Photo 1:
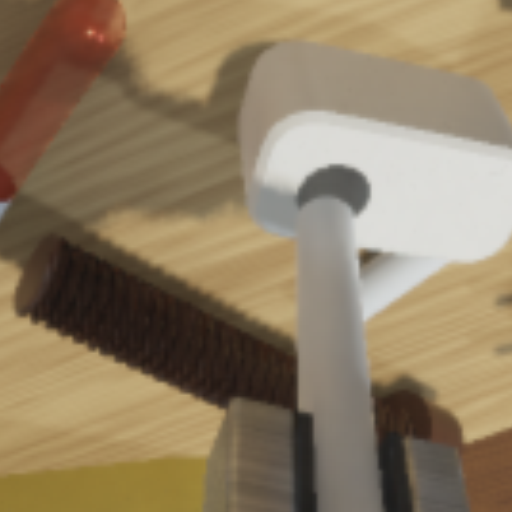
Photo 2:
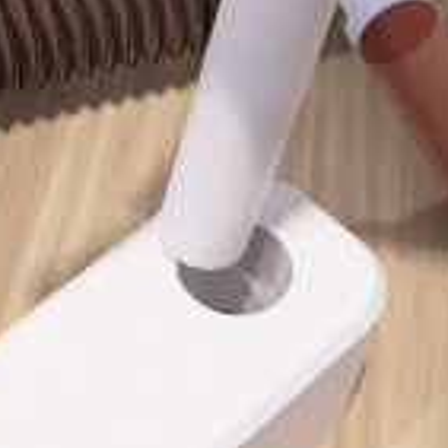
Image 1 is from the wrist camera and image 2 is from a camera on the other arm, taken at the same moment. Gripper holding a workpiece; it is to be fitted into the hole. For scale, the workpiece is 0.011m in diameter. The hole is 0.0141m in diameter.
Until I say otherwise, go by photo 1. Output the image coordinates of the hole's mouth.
(333, 195)

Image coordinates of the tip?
(325, 221)

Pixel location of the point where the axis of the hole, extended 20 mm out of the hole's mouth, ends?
(350, 264)

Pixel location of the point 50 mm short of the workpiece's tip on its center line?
(335, 410)

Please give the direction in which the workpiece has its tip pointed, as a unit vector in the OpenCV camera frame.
[-0.12, -0.63, 0.77]

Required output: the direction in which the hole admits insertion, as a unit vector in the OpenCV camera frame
[-0.22, -0.68, 0.70]

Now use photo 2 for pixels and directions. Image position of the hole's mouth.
(234, 266)

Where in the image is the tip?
(202, 233)

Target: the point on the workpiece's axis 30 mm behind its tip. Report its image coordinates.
(262, 50)

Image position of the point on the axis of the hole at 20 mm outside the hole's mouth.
(255, 158)

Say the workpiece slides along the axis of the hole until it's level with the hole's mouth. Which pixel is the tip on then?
(201, 237)

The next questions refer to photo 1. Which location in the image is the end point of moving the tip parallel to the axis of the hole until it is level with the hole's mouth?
(324, 218)

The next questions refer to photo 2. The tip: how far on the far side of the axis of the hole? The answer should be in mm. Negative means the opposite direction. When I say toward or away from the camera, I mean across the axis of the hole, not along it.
3.3

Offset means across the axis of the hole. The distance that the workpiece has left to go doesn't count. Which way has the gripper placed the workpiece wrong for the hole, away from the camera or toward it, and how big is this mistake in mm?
Away from the camera, 3.3 mm.

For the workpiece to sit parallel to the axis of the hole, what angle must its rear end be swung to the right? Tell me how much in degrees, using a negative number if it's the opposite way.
-6

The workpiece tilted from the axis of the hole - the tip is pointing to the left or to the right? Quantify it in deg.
Left, 6°

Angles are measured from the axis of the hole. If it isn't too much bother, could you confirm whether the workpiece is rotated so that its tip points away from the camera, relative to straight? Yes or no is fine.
No
